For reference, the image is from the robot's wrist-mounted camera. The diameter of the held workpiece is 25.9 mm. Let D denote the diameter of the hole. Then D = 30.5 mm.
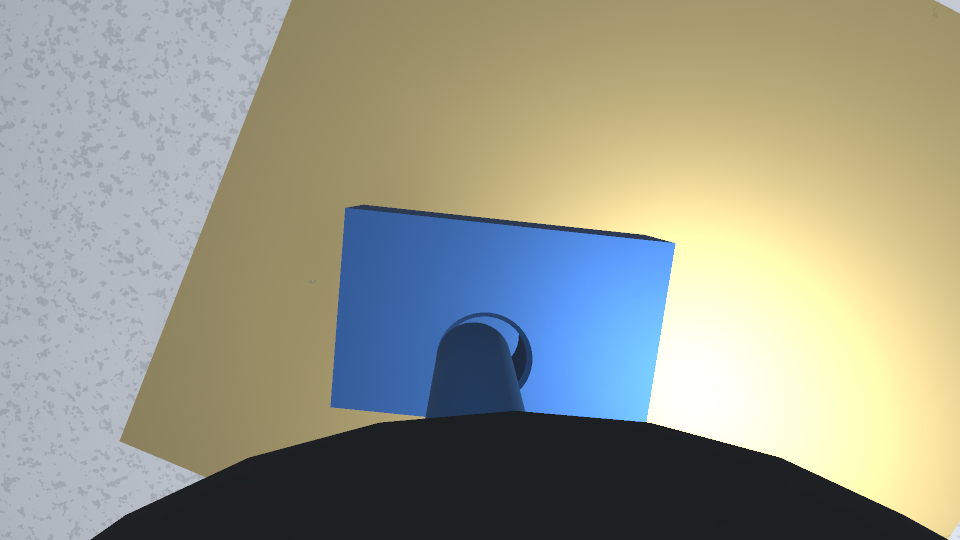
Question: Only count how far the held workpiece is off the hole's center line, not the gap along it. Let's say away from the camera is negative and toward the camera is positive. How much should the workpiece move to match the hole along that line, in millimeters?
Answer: -2 mm
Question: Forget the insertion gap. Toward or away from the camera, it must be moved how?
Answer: Away from the camera
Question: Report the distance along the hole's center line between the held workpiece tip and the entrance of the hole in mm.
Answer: 1 mm
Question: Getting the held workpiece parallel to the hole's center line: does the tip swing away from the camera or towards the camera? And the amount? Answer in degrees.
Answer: 0°
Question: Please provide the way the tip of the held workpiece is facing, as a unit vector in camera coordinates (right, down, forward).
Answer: [0.00, -0.15, 0.99]
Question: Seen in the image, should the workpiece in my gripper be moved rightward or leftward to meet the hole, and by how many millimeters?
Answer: Rightward, 4 mm
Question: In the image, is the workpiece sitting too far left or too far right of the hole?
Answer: Left
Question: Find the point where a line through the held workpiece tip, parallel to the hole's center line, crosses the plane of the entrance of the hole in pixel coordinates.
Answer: (473, 355)
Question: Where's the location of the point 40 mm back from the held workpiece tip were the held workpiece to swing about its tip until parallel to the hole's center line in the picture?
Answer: (475, 398)
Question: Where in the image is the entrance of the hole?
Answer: (484, 359)
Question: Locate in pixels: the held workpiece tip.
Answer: (473, 356)
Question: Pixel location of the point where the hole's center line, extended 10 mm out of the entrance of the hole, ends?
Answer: (485, 368)
